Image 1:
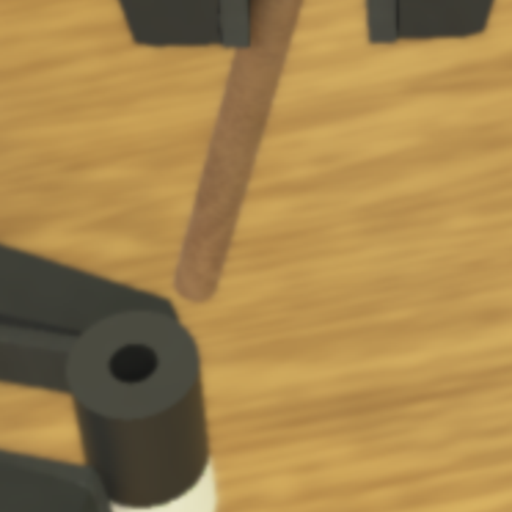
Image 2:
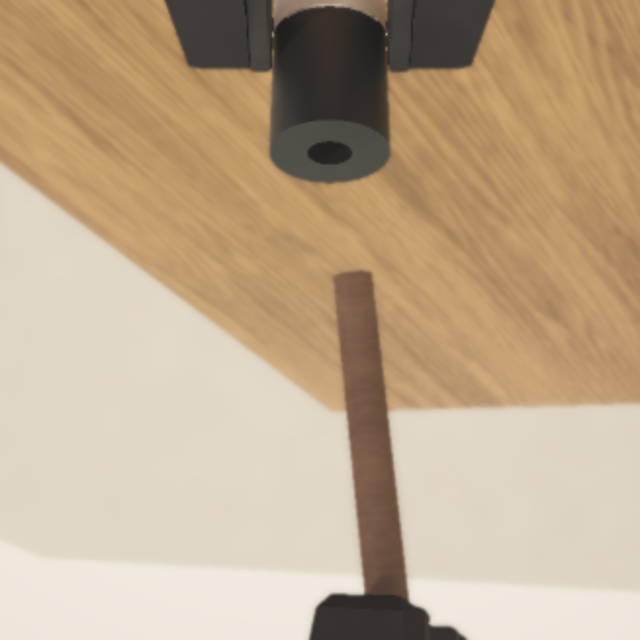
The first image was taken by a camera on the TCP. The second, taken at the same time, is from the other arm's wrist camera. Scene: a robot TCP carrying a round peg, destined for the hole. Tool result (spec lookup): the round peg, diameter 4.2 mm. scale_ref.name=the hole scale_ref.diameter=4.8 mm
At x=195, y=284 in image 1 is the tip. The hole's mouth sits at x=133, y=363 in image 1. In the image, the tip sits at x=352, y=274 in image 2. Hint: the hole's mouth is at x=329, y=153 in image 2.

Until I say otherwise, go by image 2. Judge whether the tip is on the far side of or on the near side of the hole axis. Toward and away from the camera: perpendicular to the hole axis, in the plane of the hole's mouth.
far side
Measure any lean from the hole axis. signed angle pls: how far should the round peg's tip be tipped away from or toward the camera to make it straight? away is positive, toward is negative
+14°
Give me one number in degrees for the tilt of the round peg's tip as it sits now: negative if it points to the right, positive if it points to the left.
+6°
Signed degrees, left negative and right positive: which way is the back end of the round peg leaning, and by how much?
+6°
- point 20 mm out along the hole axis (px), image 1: x=111, y=220
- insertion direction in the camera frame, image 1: [0.03, 0.77, 0.63]
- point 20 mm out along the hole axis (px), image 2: x=329, y=333
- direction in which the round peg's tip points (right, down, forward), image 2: [-0.10, -0.92, 0.37]
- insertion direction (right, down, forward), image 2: [0.00, -0.81, 0.58]
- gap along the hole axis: 11.0 mm
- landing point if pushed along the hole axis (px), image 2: x=351, y=182
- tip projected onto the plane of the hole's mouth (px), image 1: x=203, y=360
